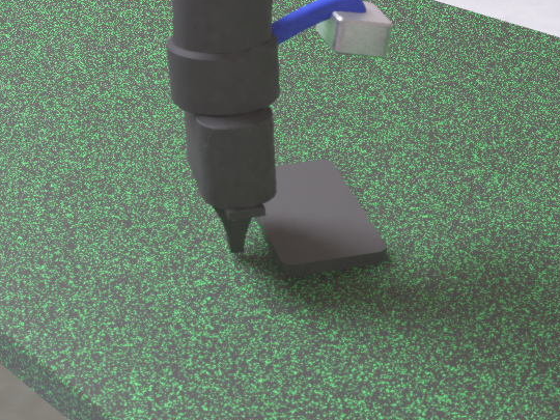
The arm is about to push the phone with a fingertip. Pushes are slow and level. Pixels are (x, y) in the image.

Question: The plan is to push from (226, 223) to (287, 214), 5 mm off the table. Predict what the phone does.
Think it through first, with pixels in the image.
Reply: In the image, it goes mostly right.
The center of mass is at (308, 213).
The push's line passes through the center of mass.
Pushing right, through the center of mass, slides it with almost no turn.
Answer: It slides along with almost no turn.
